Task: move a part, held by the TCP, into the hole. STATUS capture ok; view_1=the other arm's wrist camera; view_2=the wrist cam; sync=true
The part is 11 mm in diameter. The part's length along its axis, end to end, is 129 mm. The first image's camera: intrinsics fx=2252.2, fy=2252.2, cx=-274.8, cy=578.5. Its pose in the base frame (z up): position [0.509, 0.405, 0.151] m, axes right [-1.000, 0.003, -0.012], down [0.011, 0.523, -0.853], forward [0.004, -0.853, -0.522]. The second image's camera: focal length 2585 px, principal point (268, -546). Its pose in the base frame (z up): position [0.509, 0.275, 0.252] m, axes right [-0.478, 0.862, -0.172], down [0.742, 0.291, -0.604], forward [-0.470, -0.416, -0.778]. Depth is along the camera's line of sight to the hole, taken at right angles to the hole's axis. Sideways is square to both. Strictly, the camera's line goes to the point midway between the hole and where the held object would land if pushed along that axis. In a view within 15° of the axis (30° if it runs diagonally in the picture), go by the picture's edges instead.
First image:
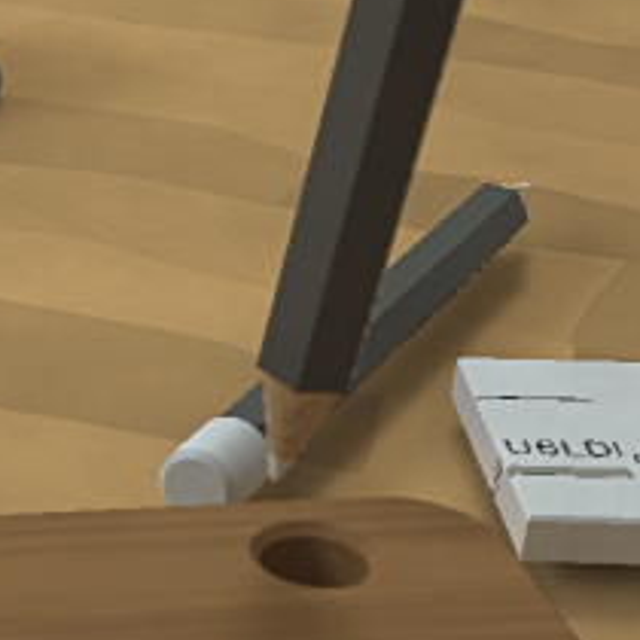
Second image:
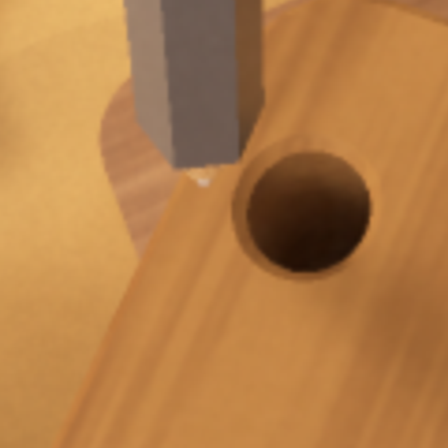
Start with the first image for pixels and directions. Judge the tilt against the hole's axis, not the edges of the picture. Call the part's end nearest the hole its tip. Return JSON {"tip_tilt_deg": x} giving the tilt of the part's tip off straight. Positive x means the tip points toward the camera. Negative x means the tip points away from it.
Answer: {"tip_tilt_deg": -7.3}

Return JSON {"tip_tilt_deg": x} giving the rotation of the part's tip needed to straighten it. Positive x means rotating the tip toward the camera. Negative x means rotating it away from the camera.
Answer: {"tip_tilt_deg": 7.3}

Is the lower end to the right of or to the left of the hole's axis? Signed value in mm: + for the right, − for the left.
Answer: -5.2

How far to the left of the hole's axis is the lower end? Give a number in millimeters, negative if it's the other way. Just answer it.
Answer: 5.2

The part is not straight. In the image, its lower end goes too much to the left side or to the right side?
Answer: left

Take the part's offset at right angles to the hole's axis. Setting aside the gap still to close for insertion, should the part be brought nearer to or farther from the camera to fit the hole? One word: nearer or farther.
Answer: nearer

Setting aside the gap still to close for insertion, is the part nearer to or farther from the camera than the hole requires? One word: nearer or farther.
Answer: farther
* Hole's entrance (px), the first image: (315, 553)
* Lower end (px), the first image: (275, 477)
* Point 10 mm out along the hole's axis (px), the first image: (327, 471)
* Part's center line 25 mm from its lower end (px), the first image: (330, 281)
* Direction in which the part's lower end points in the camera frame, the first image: [-0.06, 0.76, 0.65]
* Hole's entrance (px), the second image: (306, 205)
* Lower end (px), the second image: (204, 179)
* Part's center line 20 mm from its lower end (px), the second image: (199, 88)
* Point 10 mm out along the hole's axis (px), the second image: (288, 162)
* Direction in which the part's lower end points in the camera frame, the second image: [0.00, 0.61, 0.80]
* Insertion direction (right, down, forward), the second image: [0.17, 0.60, 0.78]
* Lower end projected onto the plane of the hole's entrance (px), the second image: (214, 199)
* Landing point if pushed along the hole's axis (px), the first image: (270, 516)

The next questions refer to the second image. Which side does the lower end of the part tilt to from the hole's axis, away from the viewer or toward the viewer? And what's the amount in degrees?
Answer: Away, 4.5°

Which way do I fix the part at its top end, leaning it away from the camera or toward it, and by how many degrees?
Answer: Away from the camera, 4.5°

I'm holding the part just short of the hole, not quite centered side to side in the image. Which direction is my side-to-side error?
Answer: Leftward.

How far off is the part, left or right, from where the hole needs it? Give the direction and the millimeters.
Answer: 7.3 mm left
